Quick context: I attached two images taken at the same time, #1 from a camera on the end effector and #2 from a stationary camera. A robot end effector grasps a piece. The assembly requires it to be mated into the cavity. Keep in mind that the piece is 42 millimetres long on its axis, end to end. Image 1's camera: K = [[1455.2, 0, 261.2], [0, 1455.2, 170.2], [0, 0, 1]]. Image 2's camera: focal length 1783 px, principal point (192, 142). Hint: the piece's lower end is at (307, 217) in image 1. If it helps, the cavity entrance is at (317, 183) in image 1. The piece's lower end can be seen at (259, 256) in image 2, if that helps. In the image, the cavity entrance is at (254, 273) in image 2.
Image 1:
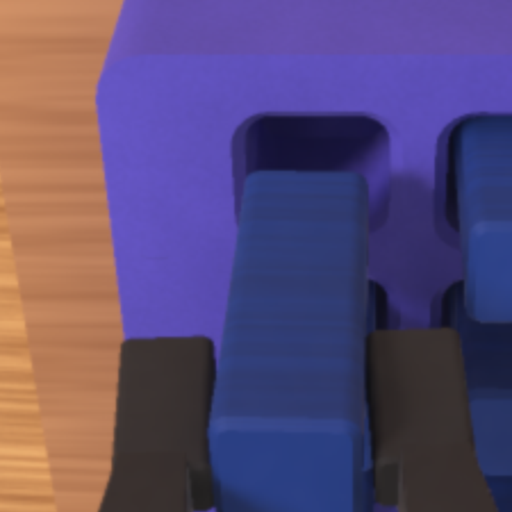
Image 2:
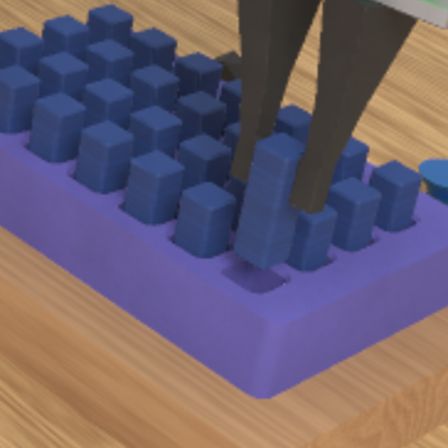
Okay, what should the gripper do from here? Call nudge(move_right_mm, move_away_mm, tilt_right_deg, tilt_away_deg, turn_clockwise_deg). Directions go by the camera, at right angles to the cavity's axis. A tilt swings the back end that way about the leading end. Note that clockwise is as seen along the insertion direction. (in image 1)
nudge(0.9, 0.0, 0, 0, 0)
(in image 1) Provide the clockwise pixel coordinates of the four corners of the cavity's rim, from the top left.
(242, 122), (390, 122), (389, 242), (248, 240)
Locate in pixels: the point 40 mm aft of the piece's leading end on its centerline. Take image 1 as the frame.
(287, 467)
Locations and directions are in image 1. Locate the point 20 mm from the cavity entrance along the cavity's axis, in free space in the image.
(310, 287)
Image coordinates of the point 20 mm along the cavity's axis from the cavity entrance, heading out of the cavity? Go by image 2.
(265, 221)
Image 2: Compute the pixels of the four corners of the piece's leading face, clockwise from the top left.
(233, 252), (258, 242), (286, 259), (261, 270)
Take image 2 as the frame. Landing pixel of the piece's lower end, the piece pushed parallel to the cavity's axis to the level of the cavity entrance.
(255, 274)
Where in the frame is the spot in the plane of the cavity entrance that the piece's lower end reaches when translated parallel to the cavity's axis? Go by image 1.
(310, 182)
